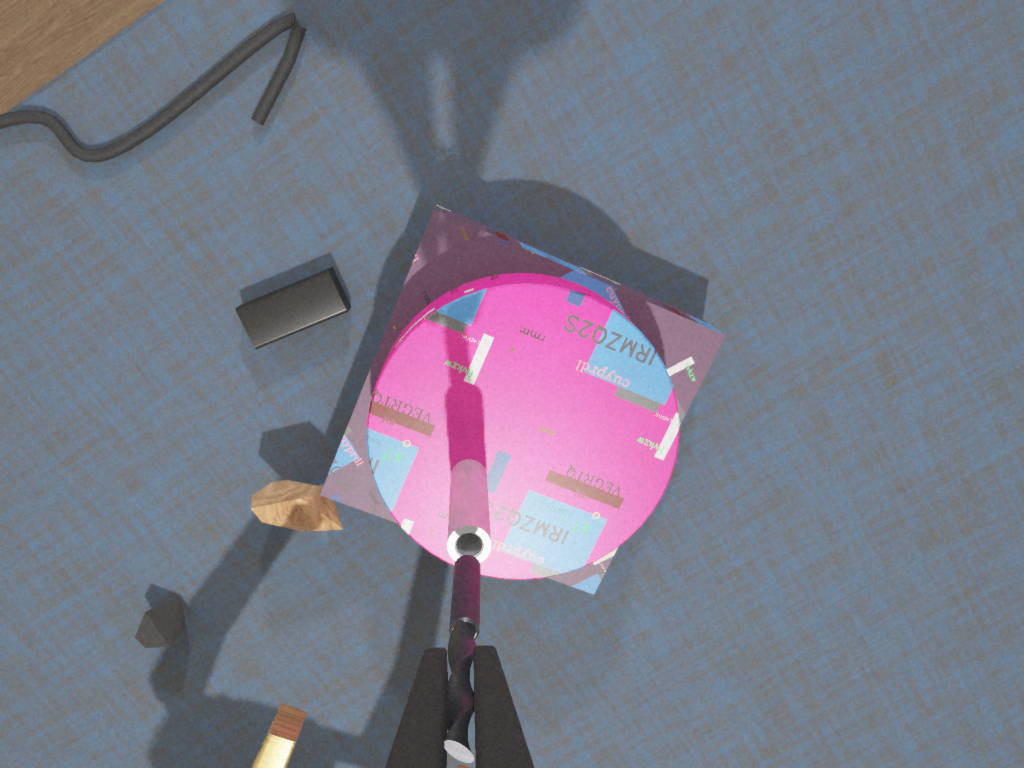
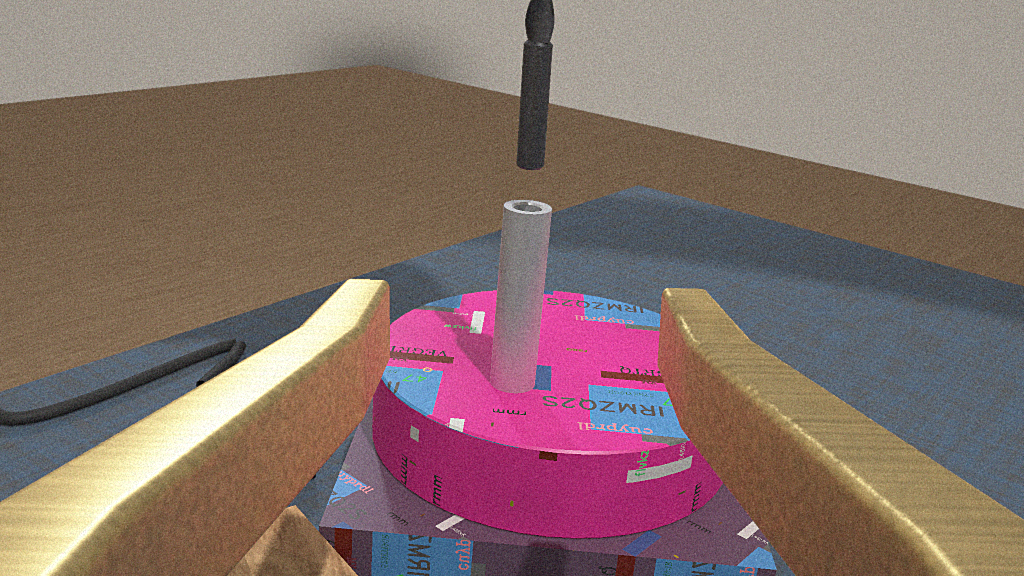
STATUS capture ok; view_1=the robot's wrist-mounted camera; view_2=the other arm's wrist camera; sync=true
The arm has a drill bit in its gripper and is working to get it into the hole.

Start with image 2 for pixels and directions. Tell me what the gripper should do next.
It's lined up and straight, so push it straight in.
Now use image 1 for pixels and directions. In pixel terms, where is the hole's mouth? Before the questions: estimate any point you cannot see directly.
(469, 545)
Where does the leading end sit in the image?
(467, 565)
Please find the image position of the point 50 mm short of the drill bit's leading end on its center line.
(461, 694)
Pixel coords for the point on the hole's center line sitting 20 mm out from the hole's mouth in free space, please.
(469, 584)
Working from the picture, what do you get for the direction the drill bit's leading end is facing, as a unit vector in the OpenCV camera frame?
[-0.03, -0.28, 0.96]
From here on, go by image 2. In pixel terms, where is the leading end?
(530, 167)
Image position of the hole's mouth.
(527, 206)
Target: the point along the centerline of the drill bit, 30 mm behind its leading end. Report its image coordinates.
(538, 37)
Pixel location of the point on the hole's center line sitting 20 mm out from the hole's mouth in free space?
(535, 124)
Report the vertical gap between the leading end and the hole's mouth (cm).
0.99 cm
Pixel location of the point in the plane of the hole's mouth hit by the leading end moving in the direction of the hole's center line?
(526, 207)
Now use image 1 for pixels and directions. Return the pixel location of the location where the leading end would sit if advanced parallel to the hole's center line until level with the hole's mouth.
(467, 546)
